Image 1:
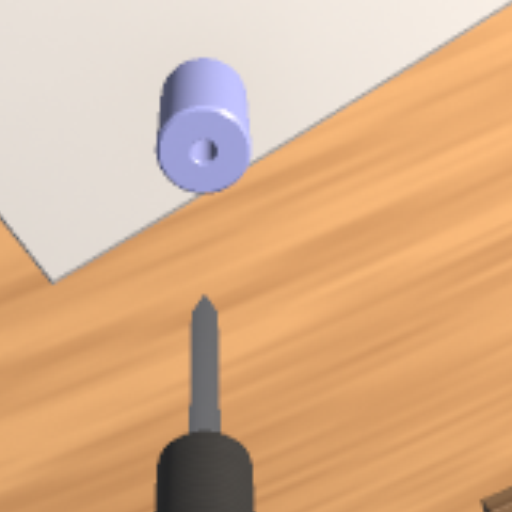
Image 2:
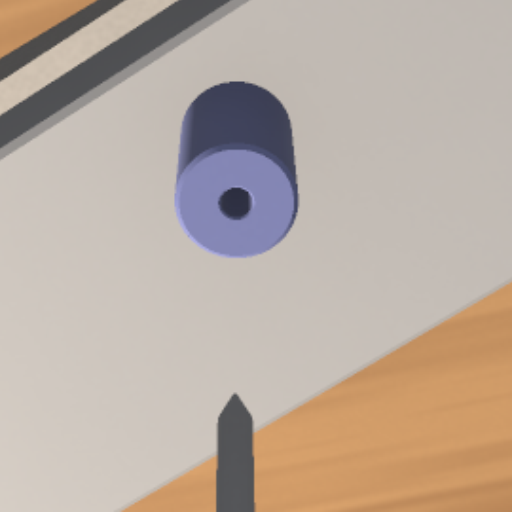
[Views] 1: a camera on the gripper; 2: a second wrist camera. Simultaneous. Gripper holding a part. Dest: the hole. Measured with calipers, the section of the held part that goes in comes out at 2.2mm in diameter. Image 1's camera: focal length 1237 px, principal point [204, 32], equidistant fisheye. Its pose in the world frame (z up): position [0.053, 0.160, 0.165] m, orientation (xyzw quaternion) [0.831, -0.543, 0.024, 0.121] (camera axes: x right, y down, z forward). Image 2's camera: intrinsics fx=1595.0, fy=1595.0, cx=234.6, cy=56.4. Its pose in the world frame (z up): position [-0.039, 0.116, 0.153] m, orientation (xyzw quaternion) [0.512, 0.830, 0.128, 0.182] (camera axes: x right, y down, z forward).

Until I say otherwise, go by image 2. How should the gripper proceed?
It's lined up and straight, so slide it straight in.
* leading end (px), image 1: [204, 296]
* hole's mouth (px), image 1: [203, 151]
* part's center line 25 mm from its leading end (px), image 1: [204, 476]
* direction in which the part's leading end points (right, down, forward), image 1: [0.00, -0.29, 0.96]
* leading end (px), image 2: [235, 395]
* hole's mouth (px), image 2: [236, 203]
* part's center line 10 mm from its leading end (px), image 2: [235, 481]
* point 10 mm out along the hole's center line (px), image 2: [236, 252]
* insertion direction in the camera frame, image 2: [0.00, -0.30, 0.96]
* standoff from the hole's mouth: 32 mm
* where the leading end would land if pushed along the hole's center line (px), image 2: [235, 203]
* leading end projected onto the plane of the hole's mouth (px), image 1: [204, 151]
